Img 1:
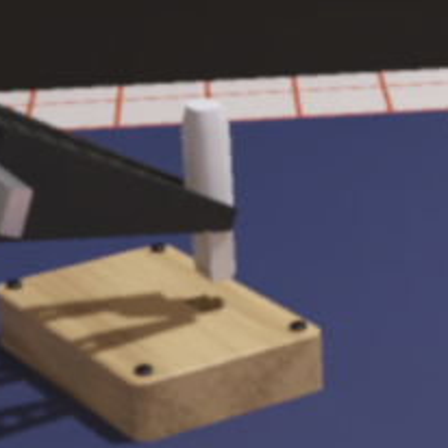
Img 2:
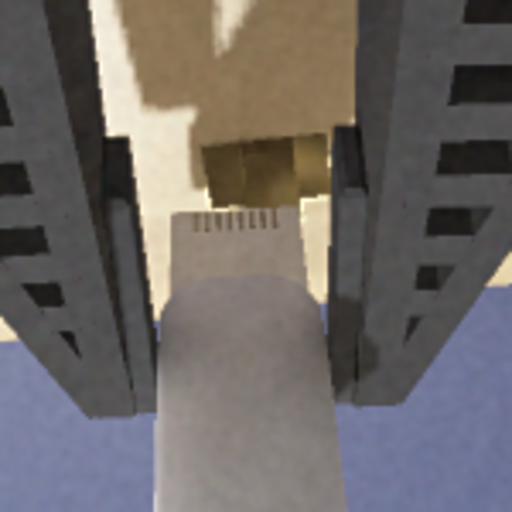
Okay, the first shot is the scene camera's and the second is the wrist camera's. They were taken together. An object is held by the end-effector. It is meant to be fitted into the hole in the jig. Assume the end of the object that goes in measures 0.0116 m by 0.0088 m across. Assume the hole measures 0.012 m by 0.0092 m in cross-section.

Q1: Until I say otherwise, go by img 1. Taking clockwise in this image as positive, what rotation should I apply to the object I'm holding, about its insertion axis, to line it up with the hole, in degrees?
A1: -5°
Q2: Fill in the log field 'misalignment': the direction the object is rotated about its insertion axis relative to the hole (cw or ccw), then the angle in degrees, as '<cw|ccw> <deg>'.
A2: cw 5
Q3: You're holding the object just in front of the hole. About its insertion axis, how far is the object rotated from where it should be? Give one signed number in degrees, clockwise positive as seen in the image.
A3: +5°
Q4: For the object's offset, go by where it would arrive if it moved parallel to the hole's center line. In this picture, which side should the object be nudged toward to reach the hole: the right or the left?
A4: It should be nudged toward the left.
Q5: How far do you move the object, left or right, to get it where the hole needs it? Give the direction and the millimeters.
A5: 3 mm left
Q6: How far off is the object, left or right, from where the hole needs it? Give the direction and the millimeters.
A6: 3 mm right
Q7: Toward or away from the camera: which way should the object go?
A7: Away from the camera
